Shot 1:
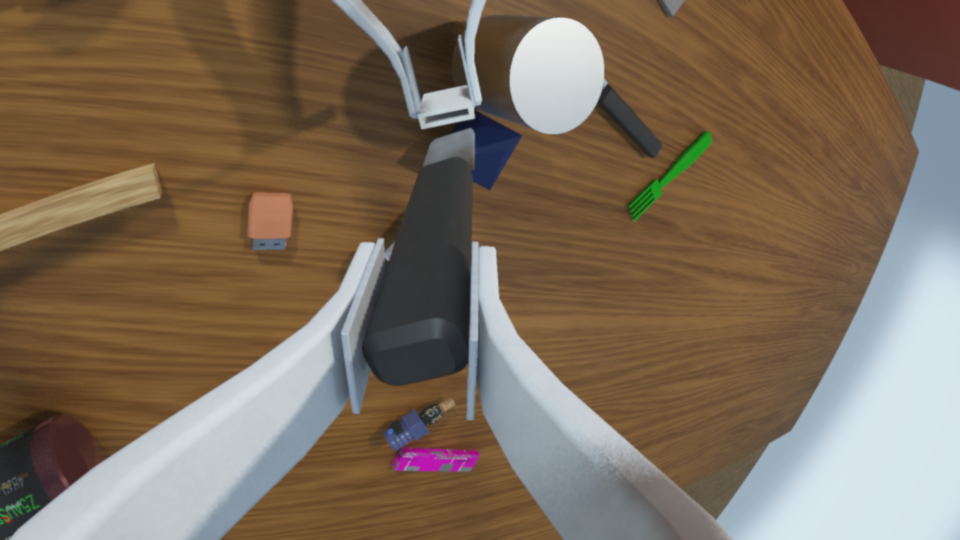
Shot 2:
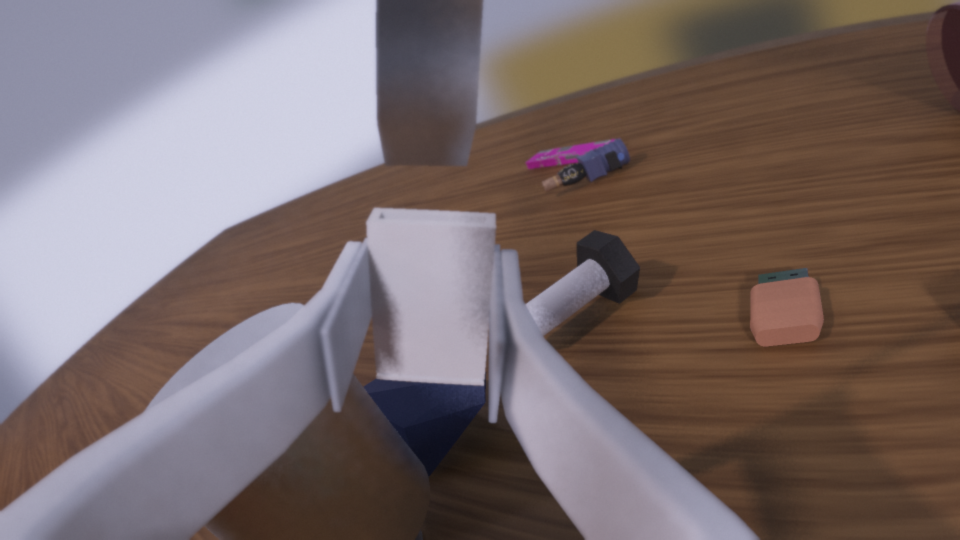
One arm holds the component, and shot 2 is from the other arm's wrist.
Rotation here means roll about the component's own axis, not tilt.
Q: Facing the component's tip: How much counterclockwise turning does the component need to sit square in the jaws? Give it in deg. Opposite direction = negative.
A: 20
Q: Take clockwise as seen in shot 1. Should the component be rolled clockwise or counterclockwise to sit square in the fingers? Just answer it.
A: clockwise
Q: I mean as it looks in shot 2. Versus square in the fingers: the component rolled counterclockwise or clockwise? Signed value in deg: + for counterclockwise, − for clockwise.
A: 20
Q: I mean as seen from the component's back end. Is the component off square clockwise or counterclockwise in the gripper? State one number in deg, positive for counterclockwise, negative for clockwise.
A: 20
